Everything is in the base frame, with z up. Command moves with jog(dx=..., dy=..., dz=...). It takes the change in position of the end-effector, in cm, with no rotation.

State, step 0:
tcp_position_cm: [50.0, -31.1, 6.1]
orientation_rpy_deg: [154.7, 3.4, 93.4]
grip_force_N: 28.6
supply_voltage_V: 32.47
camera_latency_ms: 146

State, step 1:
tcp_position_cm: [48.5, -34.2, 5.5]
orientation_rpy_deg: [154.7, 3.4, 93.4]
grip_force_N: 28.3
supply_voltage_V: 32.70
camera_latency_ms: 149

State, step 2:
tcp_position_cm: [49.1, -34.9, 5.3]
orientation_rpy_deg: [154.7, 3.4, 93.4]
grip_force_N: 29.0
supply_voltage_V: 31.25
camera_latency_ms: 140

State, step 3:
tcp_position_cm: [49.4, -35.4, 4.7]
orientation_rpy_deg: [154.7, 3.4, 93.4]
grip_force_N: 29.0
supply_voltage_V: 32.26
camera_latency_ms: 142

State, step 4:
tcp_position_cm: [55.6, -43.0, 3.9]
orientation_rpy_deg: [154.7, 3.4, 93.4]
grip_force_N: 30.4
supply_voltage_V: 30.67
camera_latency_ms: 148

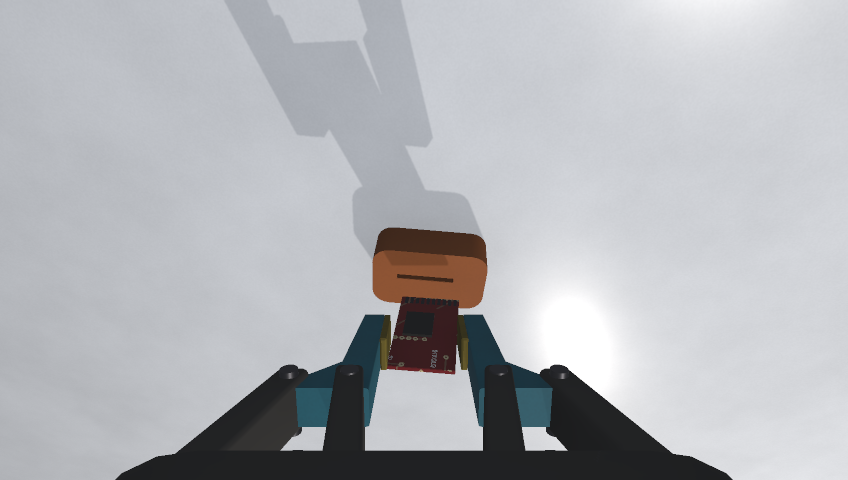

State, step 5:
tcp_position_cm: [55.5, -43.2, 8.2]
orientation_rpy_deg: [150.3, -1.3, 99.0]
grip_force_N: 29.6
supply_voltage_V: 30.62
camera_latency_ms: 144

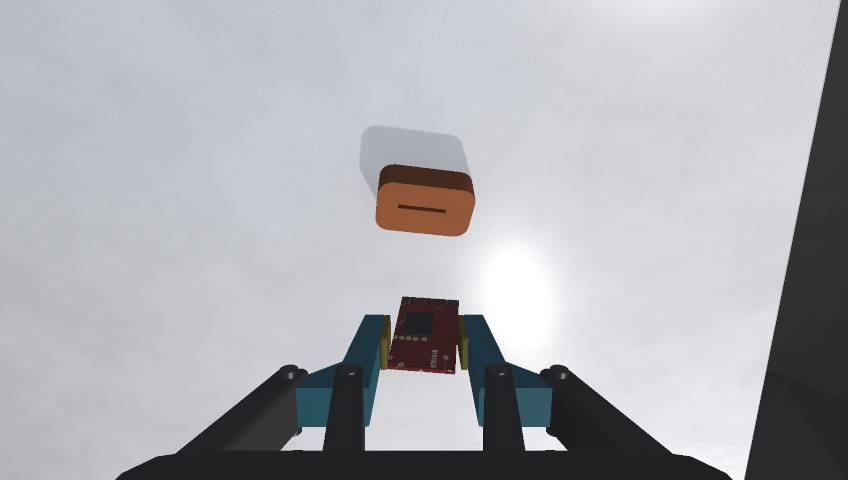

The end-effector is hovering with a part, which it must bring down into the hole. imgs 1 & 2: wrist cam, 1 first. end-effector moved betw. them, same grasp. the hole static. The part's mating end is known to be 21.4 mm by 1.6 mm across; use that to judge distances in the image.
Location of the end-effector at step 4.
[55.6, -43.0, 3.9]
